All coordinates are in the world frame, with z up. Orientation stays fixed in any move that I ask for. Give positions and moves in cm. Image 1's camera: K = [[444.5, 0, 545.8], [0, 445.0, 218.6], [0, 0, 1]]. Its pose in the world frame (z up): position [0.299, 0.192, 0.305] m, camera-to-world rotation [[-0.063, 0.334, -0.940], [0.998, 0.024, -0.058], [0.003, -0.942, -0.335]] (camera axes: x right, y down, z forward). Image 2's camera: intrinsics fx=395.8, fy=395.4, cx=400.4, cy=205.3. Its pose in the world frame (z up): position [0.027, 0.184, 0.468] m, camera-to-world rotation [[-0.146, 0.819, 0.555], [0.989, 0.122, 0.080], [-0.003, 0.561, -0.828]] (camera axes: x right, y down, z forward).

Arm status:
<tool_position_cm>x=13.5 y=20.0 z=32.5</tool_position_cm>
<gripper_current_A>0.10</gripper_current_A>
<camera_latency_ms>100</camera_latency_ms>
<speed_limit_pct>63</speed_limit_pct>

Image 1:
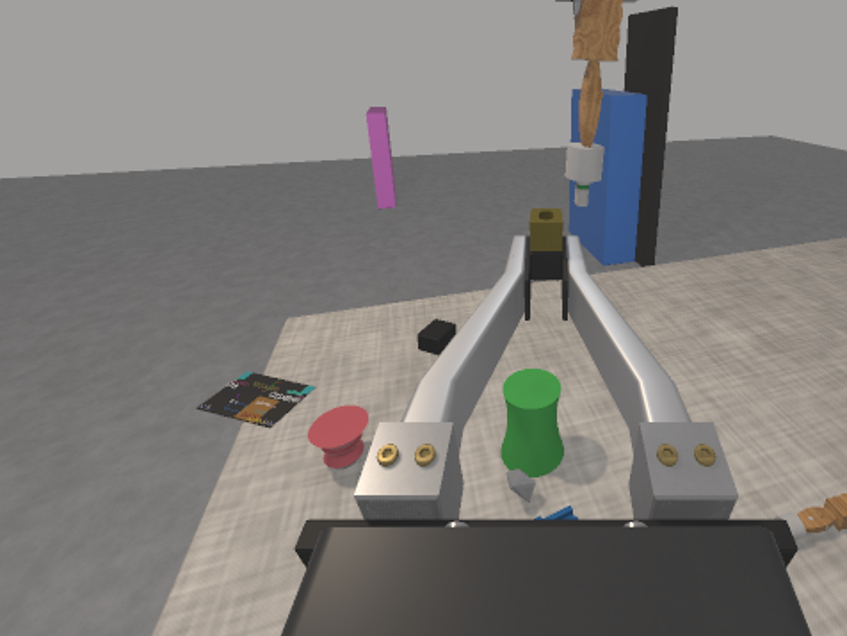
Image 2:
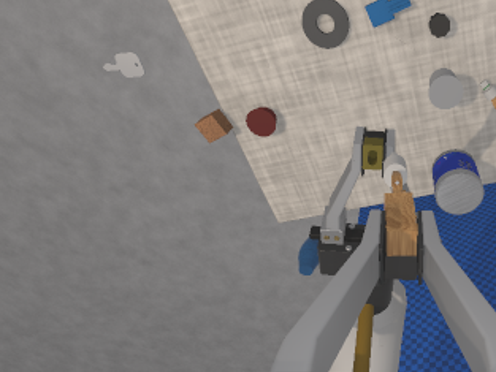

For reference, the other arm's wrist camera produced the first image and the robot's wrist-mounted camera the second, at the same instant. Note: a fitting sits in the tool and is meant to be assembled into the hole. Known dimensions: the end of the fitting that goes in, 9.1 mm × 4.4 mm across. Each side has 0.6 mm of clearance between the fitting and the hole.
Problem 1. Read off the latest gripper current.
0.10 A
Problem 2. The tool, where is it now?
x=13.5 y=20.0 z=32.5
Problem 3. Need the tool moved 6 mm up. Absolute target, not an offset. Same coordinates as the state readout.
x=13.5 y=20.0 z=33.1
